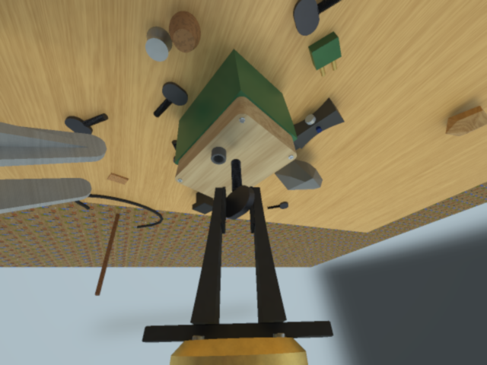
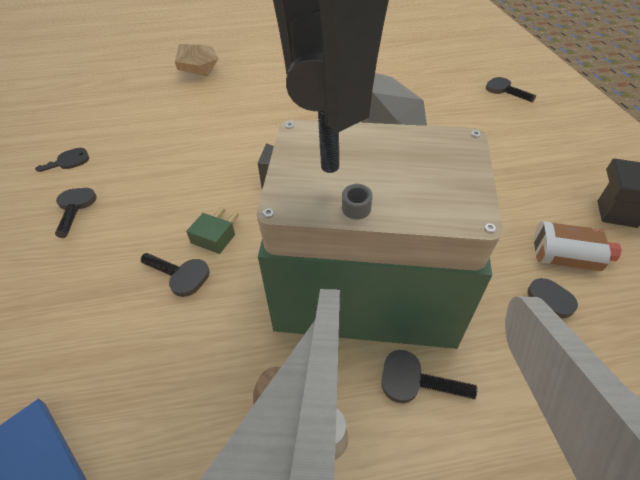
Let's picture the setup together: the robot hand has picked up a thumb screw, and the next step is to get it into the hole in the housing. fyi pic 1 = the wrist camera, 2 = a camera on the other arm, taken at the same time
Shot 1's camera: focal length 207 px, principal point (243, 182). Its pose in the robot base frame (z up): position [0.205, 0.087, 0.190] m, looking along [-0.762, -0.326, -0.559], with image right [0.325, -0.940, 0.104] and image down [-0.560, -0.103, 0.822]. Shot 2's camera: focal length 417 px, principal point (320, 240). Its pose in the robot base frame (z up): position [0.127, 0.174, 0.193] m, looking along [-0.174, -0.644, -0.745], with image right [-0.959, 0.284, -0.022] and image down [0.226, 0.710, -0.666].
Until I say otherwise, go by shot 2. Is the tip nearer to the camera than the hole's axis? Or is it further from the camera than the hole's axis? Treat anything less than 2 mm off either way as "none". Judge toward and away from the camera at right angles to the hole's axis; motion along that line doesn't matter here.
Further
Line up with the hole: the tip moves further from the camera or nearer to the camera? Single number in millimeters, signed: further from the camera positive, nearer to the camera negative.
-9.5
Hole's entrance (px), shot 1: (218, 159)
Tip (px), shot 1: (235, 161)
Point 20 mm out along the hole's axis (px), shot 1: (217, 177)
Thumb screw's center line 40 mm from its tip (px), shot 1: (237, 203)
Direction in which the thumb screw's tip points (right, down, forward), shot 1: [-0.06, -0.79, 0.61]
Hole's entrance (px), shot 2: (357, 194)
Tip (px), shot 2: (330, 167)
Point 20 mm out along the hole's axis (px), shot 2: (359, 158)
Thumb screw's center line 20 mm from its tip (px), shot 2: (328, 128)
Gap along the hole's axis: 6.2 mm
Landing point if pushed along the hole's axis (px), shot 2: (330, 177)
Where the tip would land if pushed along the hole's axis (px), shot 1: (235, 156)
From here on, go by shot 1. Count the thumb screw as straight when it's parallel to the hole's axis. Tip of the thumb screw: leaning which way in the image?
Left
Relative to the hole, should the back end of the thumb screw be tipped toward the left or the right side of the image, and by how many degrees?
Toward the left side, 2 degrees
